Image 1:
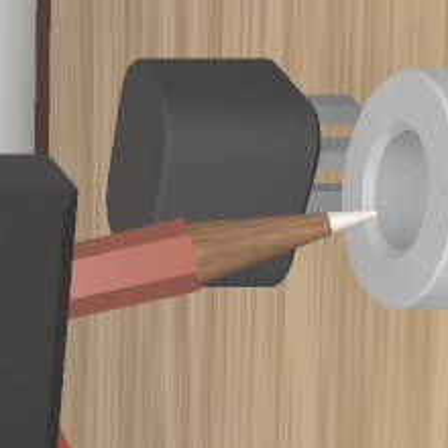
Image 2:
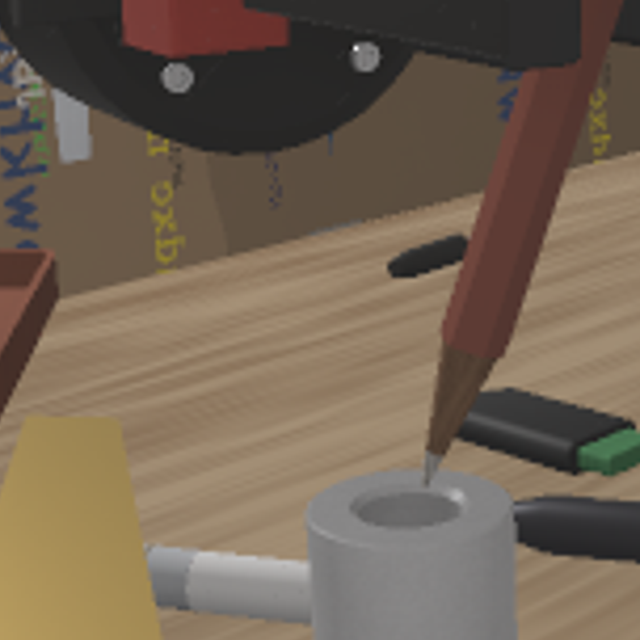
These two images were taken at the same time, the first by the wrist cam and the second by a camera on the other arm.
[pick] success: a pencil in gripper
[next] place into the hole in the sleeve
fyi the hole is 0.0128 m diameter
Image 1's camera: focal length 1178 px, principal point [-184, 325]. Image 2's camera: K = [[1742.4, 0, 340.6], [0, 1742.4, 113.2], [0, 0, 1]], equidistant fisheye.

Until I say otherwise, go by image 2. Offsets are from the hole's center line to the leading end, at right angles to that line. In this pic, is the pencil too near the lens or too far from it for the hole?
Too far

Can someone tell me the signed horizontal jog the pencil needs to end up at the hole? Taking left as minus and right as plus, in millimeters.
-1.8 mm

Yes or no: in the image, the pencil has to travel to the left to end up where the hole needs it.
Yes

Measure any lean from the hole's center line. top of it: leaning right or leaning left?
right
